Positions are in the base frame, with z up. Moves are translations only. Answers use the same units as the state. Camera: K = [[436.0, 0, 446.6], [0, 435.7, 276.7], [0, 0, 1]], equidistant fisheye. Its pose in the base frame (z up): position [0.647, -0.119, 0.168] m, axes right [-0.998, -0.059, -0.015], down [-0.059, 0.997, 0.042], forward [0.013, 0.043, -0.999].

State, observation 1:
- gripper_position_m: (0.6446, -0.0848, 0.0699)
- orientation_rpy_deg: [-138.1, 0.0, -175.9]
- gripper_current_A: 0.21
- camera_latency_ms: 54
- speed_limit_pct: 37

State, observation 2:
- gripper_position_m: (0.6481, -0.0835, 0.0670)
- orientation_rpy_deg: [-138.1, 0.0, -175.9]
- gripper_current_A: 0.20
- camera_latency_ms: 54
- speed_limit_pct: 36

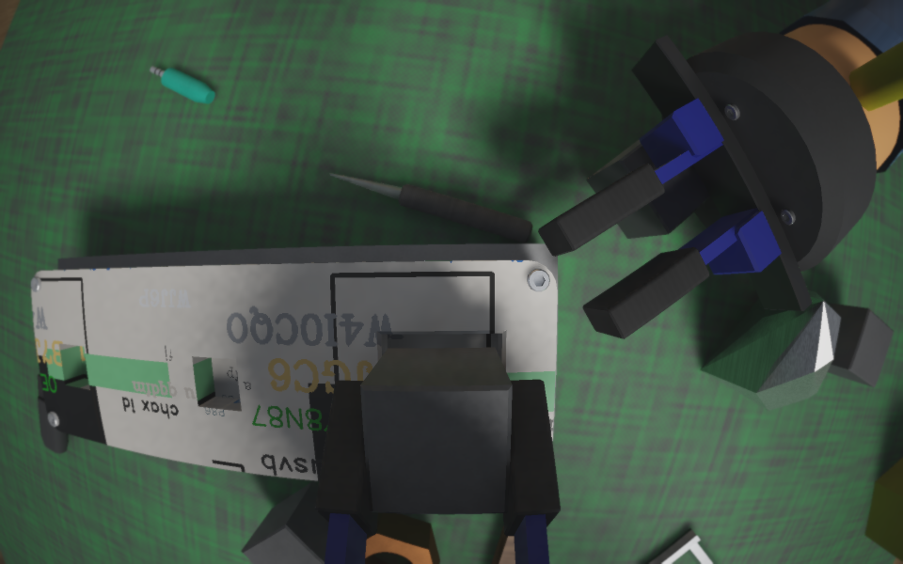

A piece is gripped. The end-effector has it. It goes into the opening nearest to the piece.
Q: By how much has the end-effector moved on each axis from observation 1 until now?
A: (0.0035, 0.0013, -0.0029)
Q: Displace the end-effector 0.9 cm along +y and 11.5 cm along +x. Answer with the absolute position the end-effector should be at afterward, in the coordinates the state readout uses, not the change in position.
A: (0.7631, -0.0745, 0.0670)
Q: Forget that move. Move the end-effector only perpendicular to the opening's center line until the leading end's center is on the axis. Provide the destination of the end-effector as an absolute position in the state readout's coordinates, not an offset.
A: (0.6482, -0.0845, 0.0670)
